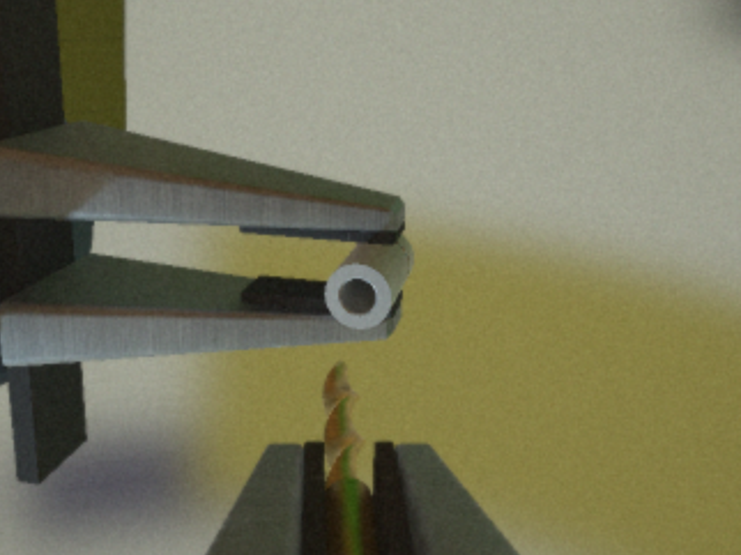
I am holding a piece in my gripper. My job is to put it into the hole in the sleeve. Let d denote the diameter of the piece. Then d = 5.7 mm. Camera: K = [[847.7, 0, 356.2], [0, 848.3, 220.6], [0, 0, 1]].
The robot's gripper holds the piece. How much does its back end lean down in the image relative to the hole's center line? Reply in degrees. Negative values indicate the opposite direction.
-2

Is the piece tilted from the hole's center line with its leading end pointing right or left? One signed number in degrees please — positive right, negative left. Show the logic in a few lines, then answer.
Leading end at (340, 377)
30 mm back along its center line: (346, 473)
If it were straight, that would be at (280, 478)
The difference has a component of 63.9 px right
At about 7.86 px/mm, that's 63.9 / 7.86 = 8.1 mm
Its back end leans asin(8.1 / 30) = 16° that way, so its leading end points left
So: -16

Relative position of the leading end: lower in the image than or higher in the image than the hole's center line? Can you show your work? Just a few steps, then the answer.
Leading end at (340, 377), hole at (357, 296)
Gap along the axis ≈ 10.8 mm
Pushed straight in, it lands at (355, 350)
Its miss has a component of 54.0 px down in the image
Scale that way ≈ 5.58 px/mm
Offset = 54.0 / 5.58 = 9.7 mm
So: Lower
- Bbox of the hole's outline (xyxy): [340, 279, 376, 314]
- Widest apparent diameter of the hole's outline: 37 px
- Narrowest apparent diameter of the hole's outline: 34 px
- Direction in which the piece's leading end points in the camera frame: [-0.05, -0.22, 0.98]
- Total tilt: 16°
